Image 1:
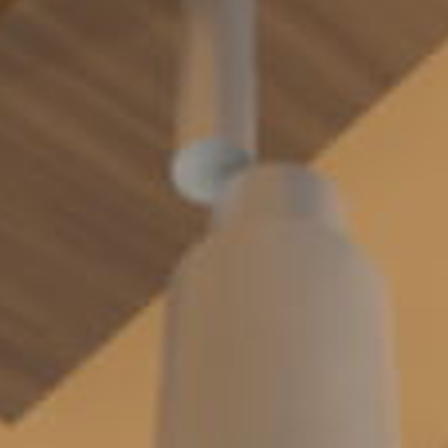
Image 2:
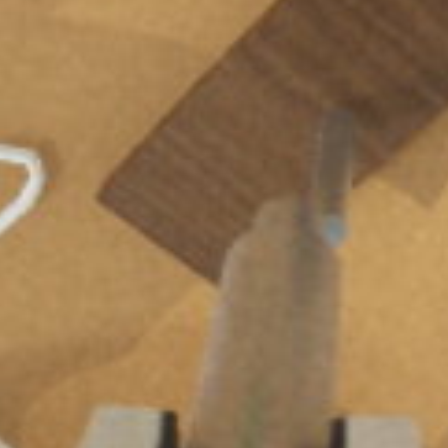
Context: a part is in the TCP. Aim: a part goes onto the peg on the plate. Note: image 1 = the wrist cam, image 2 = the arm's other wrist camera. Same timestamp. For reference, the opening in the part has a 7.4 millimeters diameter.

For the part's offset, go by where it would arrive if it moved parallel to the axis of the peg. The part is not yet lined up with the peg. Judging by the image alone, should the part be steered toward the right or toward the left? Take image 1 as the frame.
Toward the left
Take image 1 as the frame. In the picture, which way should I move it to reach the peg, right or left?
left
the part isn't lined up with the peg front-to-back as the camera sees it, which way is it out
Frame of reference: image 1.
back, away from the camera
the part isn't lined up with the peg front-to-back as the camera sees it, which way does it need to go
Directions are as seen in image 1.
forward, toward the camera
